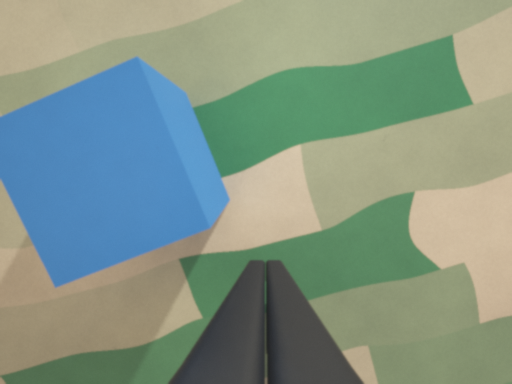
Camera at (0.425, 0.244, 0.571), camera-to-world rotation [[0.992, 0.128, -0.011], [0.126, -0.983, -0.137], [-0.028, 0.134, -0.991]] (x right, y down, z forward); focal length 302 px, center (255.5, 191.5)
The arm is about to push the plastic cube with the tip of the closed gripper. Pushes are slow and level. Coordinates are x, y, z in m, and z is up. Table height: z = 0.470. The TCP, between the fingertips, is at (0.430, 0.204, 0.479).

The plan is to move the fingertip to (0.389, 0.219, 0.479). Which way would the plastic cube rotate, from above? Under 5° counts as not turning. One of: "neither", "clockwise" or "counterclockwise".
clockwise

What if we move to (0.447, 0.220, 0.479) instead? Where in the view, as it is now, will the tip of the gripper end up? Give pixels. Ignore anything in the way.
(323, 234)

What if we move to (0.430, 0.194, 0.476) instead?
(261, 300)
